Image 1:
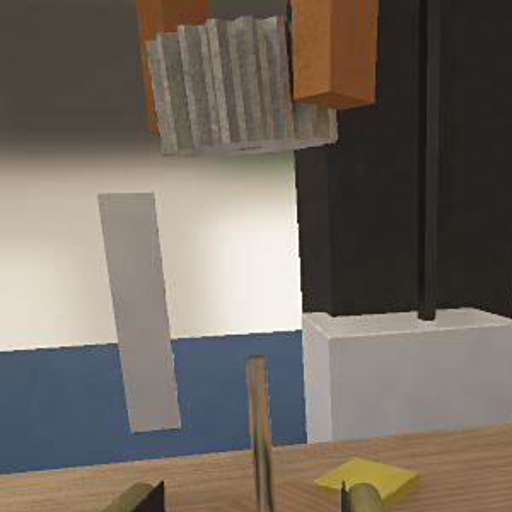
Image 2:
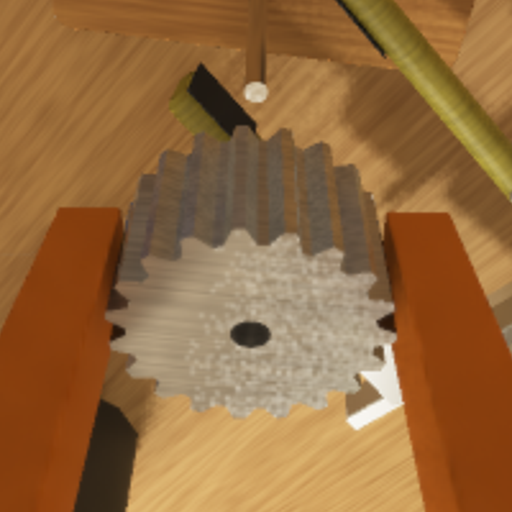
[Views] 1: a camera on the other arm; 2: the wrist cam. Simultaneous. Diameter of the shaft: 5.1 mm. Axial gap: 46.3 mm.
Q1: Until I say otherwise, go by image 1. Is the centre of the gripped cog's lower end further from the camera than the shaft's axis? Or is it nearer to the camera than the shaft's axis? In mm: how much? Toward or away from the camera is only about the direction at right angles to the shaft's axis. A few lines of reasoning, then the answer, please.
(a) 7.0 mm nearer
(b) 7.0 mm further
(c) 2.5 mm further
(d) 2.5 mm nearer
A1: Image 1: leading end at [250, 148], shaft at [254, 356]
Image 2: leading end at [252, 223], shaft at [256, 92]
Let g be the gap along the axis, d the offset away from image 1's camera, and s the offset to the right in image 1
s ≈ 2.5 mm
In image 1 it looks 45.8 mm out along the axis: 0.98 g + 0.2 d = 45.8
In image 2 it looks -0.2 mm across the axis (right is positive): -0.74 d + 0.67 s = -0.2
Solving: g = 46.2 mm, d = 2.5 mm
=> c
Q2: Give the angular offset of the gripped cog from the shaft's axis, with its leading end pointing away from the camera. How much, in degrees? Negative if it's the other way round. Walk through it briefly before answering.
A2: Leading end at [250, 148]
20 mm back along its center line: [239, 44]
If it were straight, that would be at [243, 45]
The difference has a component of 1.3 px nearer to the camera
At about 1.41 px/mm, that's 1.3 / 1.41 = 0.9 mm
Its rear end leans asin(0.9 / 20) = 3° that way, so its leading end points further from the camera
=> 3
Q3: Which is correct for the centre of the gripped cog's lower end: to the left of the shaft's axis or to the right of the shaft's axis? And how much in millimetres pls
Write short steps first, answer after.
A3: Leading end at [250, 148], shaft at [254, 356]
Gap along the axis ≈ 46.3 mm
Pushed straight on, it lands at [265, 354]
Its miss has a component of 10.4 px to the right
Scale that way ≈ 4.16 px/mm
Offset = 10.4 / 4.16 = 2.5 mm
=> 2.5 mm right
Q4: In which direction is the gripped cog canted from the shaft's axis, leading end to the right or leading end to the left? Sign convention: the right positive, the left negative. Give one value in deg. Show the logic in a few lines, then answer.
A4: Leading end at [250, 148]
20 mm back along its center line: [239, 44]
If it were straight, that would be at [243, 45]
The difference has a component of 4.4 px to the left
At about 4.77 px/mm, that's 4.4 / 4.77 = 0.9 mm
Its rear end leans asin(0.9 / 20) = 3° that way, so its leading end points to the right
=> 3
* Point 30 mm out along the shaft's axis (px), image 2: [254, 177]
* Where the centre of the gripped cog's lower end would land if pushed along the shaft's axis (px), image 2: [255, 77]
